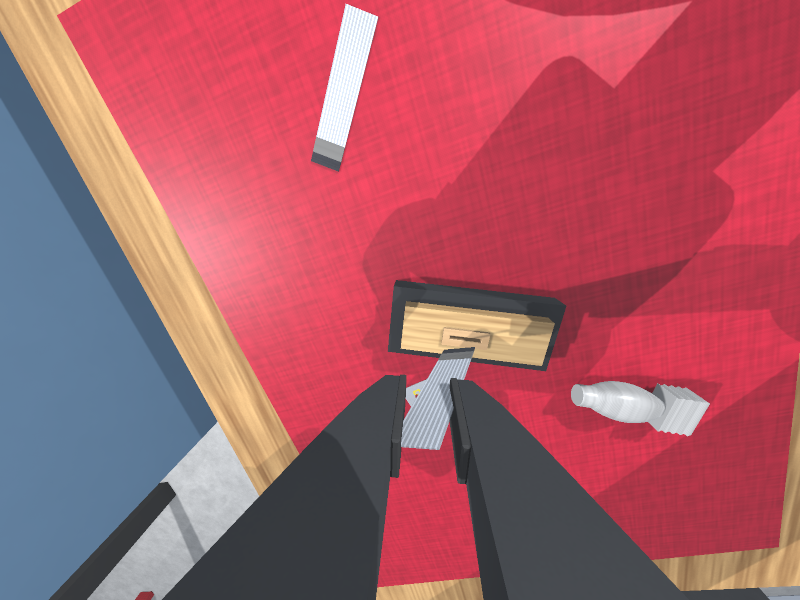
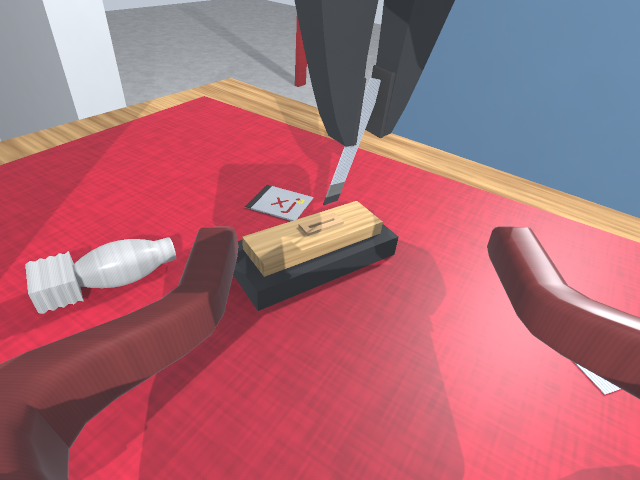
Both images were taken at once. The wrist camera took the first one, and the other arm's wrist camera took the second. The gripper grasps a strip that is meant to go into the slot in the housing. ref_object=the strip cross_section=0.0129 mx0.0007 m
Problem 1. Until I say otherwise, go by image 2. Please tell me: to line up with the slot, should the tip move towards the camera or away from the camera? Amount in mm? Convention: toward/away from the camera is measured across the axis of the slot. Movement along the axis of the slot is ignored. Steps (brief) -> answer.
Image 2: tip at [330, 202], slot at [321, 222]
Image 1: tip at [459, 349], slot at [465, 339]
Let g be the gap along the axis, d the offset away from image 2's camera, and s the offset to the right in image 2
s ≈ 3.2 mm
In image 2 it looks 9.5 mm out along the axis: 0.81 g + 0.58 d - 0.01 s = 9.5
In image 1 it looks -3.7 mm across the axis (right is positive): -0.89 d - 0.46 s = -3.7
Solving: g = 10.0 mm, d = 2.5 mm
Answer: 2.5 mm towards
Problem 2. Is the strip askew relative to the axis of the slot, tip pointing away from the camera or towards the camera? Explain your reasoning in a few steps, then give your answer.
If it were straight, the strip would be seen about 57° from end-on
It's seen about 69° from end-on
Its tail end leans 69 - 57 = 12° away from the camera, so its tip points towards the camera
Answer: towards
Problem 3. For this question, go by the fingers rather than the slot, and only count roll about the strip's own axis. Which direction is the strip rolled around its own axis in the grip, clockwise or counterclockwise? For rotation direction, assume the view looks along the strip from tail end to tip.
counterclockwise
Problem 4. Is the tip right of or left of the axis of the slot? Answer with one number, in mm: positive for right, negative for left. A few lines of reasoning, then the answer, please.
Tip at [330, 202], slot at [321, 222]
Gap along the axis ≈ 9.9 mm
Pushed straight in, it lands at [328, 220]
Its miss has a component of 6.8 px right
Scale that way ≈ 2.12 px/mm
Offset = 6.8 / 2.12 = 3.2 mm
Answer: 3.2
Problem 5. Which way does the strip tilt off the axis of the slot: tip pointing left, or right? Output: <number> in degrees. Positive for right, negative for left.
-14
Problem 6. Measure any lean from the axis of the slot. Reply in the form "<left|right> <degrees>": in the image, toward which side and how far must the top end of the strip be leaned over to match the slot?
left 14
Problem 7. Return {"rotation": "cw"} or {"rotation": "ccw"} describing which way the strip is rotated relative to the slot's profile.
{"rotation": "ccw"}
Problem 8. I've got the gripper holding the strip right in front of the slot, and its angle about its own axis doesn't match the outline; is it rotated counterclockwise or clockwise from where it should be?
It's rotated 22° counterclockwise from where it should be.
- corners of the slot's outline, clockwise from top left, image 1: [450, 335], [481, 339], [481, 342], [449, 339]
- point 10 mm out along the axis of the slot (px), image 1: [469, 350]
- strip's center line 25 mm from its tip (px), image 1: [444, 380]
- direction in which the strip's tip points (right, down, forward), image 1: [0.39, -0.28, 0.88]
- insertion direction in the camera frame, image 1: [0.09, -0.33, 0.94]
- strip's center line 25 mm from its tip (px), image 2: [349, 151]
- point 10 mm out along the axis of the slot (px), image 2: [323, 204]
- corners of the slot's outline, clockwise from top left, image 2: [308, 225], [332, 217], [334, 219], [310, 227]
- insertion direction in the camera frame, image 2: [-0.07, 0.78, 0.62]
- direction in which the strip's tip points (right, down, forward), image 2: [-0.32, 0.84, 0.44]
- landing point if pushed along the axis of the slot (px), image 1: [456, 338]
